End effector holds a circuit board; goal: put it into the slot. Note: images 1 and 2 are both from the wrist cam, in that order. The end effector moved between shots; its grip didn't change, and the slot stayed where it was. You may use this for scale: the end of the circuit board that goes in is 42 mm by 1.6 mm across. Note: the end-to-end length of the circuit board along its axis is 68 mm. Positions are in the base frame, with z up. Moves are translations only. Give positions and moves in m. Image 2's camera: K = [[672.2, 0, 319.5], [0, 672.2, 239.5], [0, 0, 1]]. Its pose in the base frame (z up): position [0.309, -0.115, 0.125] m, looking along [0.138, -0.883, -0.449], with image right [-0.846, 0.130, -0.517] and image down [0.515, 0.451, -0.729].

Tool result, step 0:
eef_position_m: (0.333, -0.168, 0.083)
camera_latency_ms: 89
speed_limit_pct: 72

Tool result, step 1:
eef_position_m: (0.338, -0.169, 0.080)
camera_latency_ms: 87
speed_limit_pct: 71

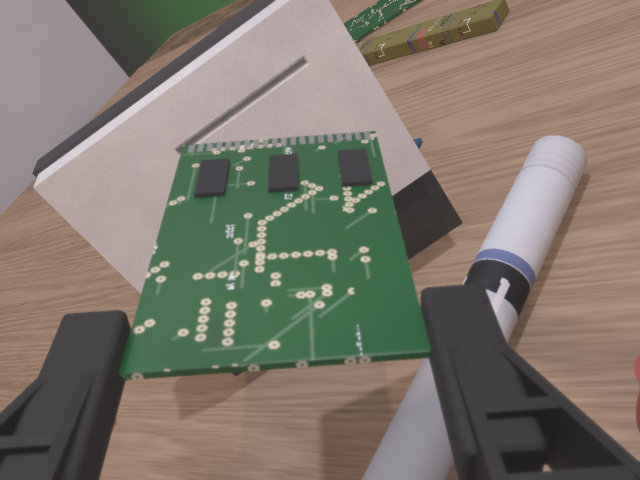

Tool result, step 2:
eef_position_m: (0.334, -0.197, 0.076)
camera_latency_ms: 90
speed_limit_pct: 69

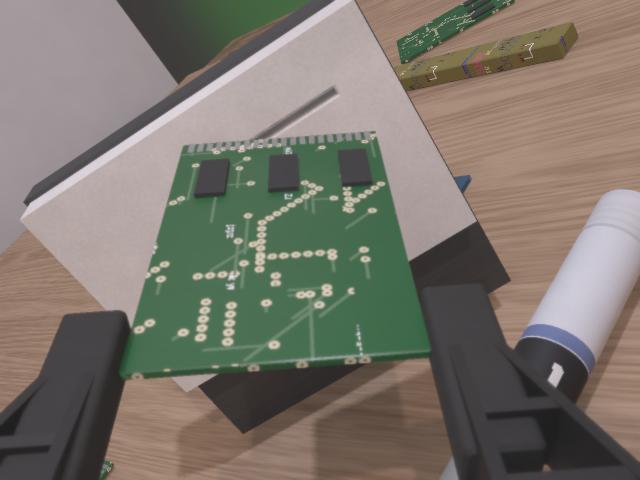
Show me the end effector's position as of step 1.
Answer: (0.338, -0.169, 0.080)
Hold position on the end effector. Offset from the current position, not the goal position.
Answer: (0.000, 0.000, 0.000)
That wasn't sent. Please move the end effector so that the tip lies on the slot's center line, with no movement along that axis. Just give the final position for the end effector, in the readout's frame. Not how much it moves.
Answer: (0.339, -0.197, 0.076)
